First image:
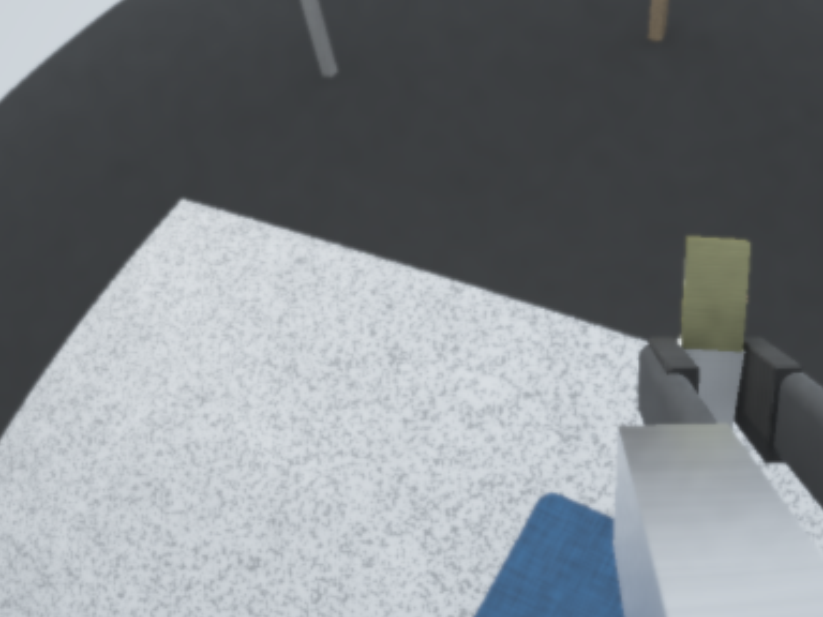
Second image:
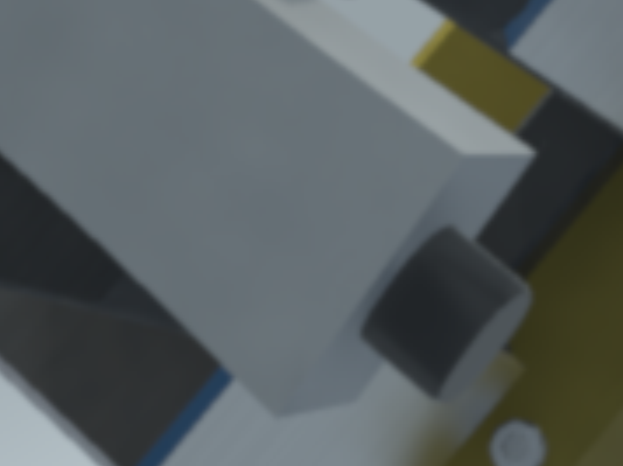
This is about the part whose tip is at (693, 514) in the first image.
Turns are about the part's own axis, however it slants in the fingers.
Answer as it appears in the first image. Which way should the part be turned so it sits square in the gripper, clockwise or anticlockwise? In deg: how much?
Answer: 10° anticlockwise

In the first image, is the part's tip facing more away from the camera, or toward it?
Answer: away

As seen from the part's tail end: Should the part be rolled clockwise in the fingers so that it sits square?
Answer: no

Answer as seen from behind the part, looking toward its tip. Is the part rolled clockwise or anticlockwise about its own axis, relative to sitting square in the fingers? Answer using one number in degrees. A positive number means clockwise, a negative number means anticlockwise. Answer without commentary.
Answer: 10
